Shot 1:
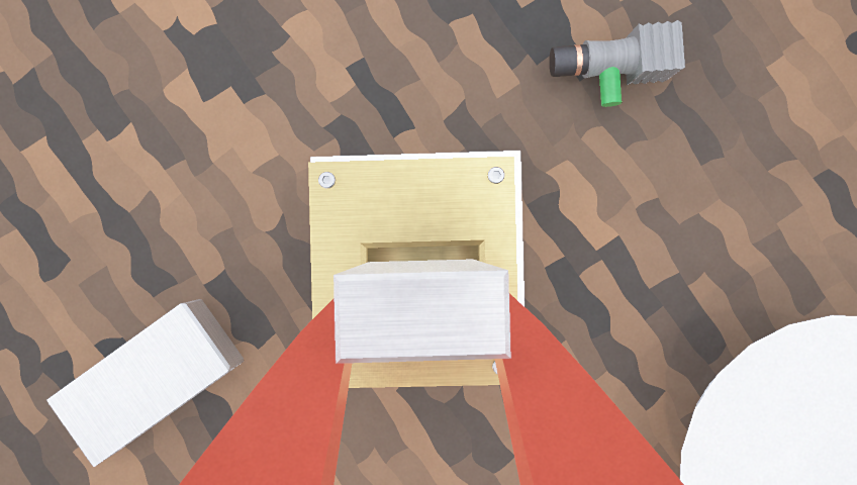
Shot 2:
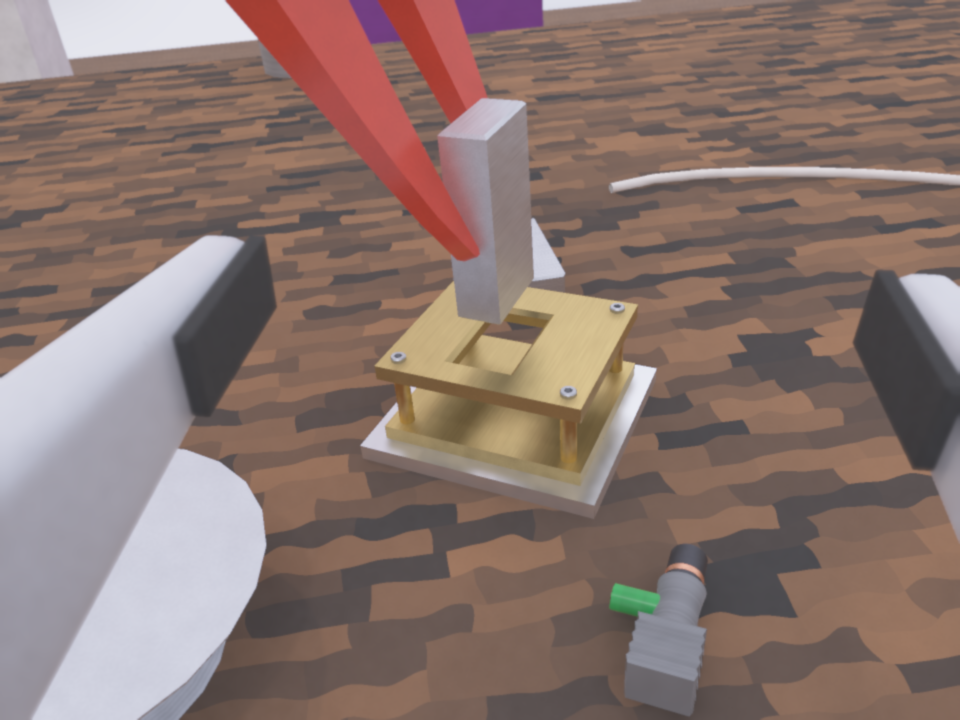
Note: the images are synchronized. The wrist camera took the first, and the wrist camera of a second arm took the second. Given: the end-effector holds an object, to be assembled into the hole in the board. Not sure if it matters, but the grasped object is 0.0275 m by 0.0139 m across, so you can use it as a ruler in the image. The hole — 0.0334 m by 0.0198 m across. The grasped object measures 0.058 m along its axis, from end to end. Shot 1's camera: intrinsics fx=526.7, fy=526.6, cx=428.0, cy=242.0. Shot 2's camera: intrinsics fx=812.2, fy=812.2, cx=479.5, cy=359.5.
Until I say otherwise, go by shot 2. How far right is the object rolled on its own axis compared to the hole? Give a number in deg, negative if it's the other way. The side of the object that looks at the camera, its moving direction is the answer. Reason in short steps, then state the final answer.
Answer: Across its tip, its midline runs from (479, 296) to (515, 302)
Matched to the hole, that would run from (479, 296) to (515, 302)
So it's rolled about 0°
Answer: 0

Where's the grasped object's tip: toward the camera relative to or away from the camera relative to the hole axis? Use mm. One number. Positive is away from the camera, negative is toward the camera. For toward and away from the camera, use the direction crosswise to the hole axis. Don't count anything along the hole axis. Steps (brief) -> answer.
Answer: Tip at (497, 299), hole at (501, 337)
Gap along the axis ≈ 13.8 mm
Pushed straight in, it lands at (499, 336)
Its miss has a component of 0.4 px away from the camera
Scale that way ≈ 1.69 px/mm
Offset = 0.4 / 1.69 = 0.2 mm
Answer: 0.2

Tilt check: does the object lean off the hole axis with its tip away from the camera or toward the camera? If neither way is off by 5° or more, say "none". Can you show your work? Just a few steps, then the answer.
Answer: If it were straight, the object would be seen about 60° from end-on
It's seen about 58° from end-on
Its tail end leans 60 - 58 = 2° toward the camera, so its tip points away from the camera
Answer: none

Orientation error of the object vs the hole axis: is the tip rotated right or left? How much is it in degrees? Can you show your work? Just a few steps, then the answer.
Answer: Tip at (497, 299)
50 mm back along its center line: (485, 144)
If it were straight, that would be at (487, 141)
The difference has a component of 2.4 px left
At about 3.65 px/mm, that's 2.4 / 3.65 = 0.7 mm
Its tail end leans asin(0.7 / 50) = 1° that way, so its tip points right
Answer: 1° right
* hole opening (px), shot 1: (423, 280)
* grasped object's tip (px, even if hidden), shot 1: (421, 286)
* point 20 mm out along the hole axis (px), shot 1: (420, 286)
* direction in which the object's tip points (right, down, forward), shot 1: [-0.02, 0.00, 1.00]
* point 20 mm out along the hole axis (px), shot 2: (497, 282)
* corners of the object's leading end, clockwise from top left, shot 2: (495, 276), (530, 281), (499, 324), (462, 317)
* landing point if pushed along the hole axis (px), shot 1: (423, 282)
